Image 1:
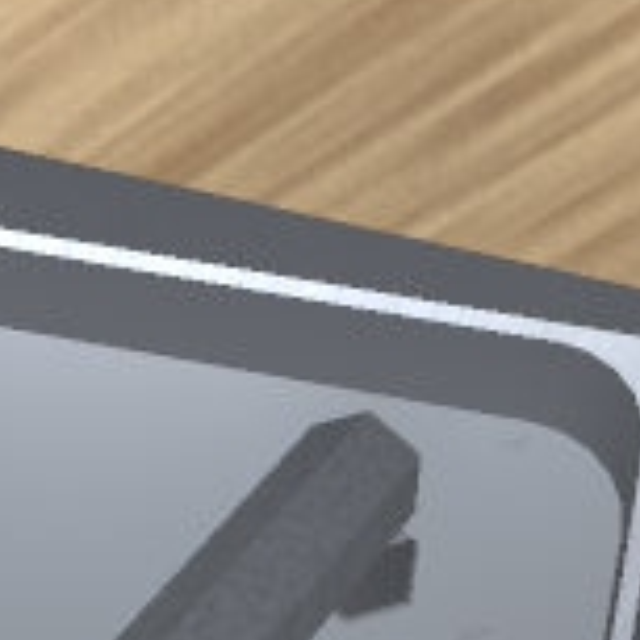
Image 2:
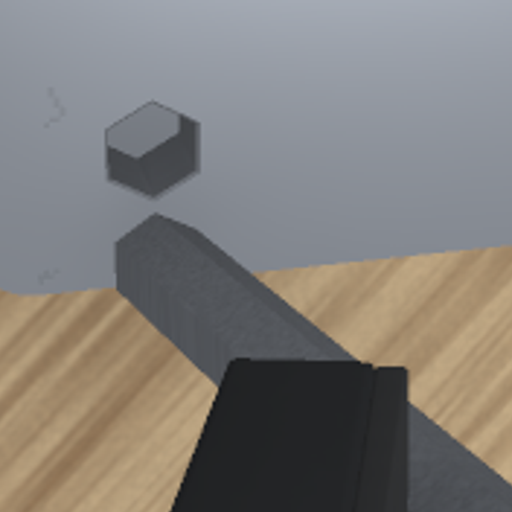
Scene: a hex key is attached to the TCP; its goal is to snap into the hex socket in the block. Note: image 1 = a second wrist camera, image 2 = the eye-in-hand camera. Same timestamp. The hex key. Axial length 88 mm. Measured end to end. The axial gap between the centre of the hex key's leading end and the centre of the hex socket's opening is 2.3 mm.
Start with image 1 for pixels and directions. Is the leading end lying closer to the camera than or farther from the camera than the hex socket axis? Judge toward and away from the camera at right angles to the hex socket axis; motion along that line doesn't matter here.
Closer
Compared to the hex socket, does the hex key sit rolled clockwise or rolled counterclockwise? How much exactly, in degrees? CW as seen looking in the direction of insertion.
0 degrees
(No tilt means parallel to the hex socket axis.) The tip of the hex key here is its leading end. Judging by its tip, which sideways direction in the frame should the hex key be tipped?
Left
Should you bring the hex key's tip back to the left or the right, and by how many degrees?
The left, 10°
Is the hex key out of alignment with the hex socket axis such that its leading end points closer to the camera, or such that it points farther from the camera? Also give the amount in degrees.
Closer, 6 degrees
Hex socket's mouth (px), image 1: [353, 562]
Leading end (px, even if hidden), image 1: [366, 464]
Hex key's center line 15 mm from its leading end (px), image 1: [249, 600]
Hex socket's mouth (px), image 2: [153, 151]
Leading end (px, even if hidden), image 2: [154, 257]
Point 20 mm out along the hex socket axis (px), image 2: [201, 259]
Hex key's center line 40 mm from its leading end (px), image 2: [400, 474]
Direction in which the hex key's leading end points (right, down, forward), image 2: [-0.52, -0.20, 0.83]
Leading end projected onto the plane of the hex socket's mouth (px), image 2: [149, 245]
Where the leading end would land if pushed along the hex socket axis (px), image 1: [375, 446]
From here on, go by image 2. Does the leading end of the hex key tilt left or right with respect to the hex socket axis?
Left
